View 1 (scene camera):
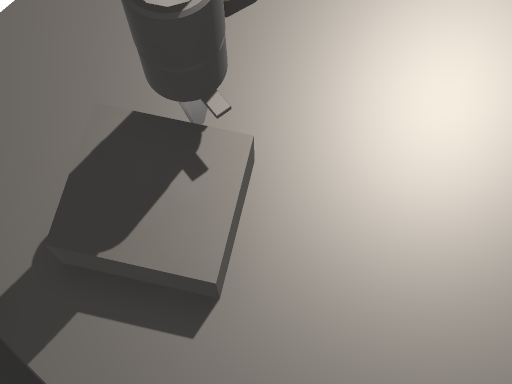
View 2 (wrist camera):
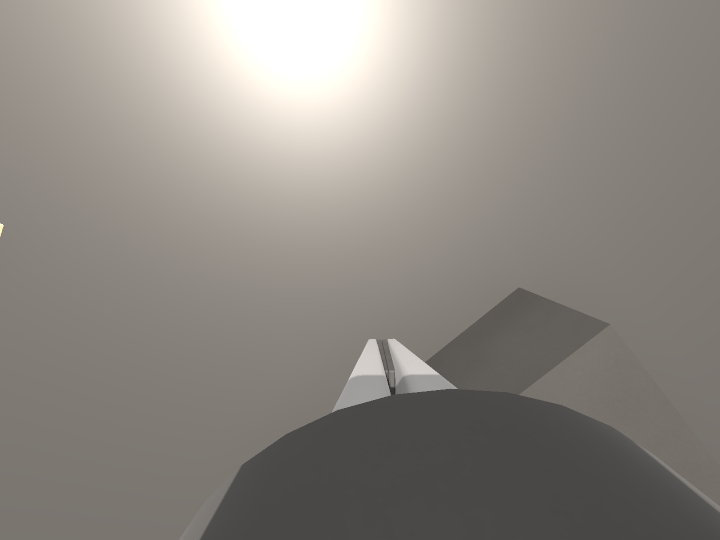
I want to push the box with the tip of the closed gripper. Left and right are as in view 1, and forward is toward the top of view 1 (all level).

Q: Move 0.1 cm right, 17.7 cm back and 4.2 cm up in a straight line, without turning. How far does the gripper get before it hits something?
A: About 0.9 cm
